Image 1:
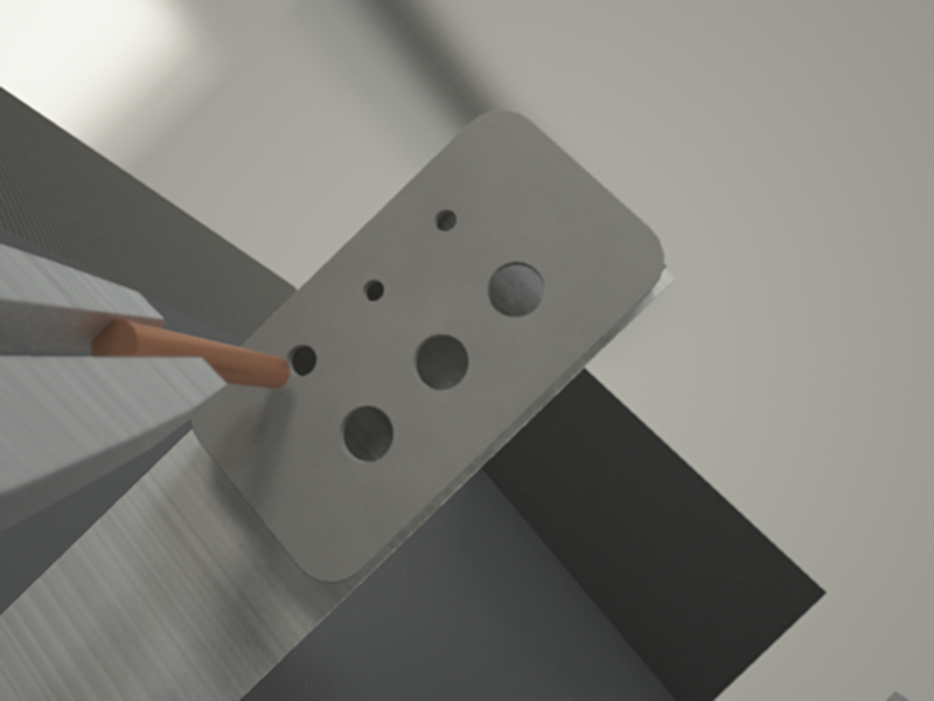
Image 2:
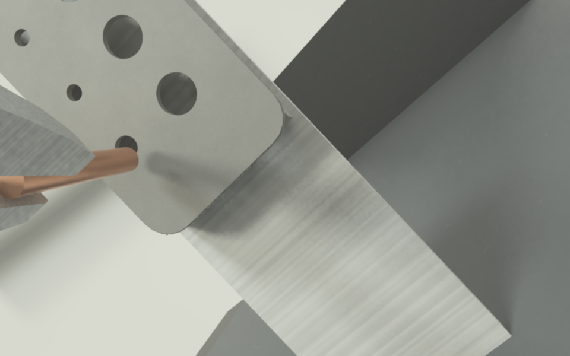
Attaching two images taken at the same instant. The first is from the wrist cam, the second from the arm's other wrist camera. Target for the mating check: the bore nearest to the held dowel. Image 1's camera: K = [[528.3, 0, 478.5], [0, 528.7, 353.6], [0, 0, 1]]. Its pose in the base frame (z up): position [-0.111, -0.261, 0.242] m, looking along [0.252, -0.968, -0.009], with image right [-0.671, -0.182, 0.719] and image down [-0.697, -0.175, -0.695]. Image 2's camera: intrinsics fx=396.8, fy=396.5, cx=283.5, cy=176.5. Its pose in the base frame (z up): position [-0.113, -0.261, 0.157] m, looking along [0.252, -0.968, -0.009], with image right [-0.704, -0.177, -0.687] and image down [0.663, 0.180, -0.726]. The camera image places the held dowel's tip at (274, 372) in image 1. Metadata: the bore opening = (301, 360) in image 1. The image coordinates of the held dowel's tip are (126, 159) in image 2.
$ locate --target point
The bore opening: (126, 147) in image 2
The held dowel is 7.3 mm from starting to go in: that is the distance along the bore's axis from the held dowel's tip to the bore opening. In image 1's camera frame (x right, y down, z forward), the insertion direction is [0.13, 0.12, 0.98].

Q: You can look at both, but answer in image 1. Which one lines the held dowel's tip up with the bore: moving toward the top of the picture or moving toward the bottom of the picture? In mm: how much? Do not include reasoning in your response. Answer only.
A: up, 4.7 mm
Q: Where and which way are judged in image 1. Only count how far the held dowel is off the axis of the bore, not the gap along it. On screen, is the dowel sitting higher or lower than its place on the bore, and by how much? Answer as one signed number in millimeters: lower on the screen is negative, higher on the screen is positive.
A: -4.7 mm
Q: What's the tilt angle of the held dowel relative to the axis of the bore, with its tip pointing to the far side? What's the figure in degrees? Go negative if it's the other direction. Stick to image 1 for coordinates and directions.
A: 0
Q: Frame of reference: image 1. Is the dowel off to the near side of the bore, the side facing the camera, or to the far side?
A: far
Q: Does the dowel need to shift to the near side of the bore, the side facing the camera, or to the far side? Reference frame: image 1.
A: near
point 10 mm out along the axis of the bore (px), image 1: (283, 356)
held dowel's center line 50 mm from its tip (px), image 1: (124, 346)
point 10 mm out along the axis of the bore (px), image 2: (111, 149)
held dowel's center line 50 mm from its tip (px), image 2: (13, 178)
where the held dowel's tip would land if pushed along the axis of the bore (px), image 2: (137, 157)
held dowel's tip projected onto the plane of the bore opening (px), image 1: (288, 374)
